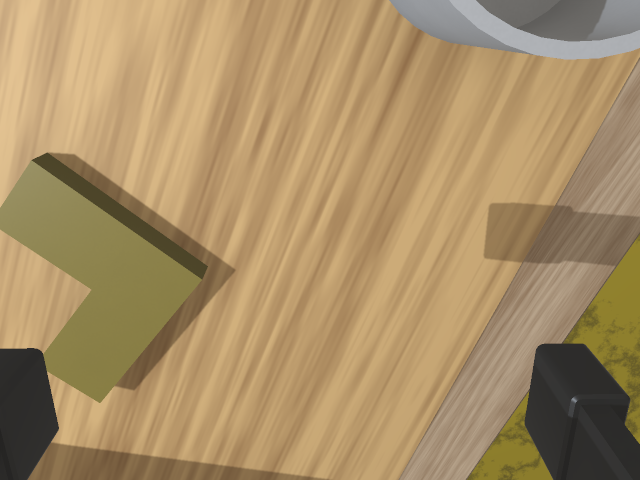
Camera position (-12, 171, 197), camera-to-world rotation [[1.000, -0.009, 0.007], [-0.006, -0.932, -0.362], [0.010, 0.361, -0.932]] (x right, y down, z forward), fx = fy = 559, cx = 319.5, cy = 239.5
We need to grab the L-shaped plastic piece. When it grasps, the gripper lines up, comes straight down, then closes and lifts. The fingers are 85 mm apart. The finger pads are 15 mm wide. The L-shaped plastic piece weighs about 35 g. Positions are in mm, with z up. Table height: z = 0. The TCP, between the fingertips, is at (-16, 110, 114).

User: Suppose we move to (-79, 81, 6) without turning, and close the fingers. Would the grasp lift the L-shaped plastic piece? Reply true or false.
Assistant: true

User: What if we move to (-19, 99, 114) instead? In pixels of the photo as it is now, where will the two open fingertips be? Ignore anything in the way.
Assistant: (49, 439) and (508, 434)

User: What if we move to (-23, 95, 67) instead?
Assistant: (115, 330) and (435, 327)

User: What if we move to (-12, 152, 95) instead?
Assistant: (78, 134) and (547, 131)

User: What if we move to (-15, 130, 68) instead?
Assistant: (123, 206) and (476, 203)
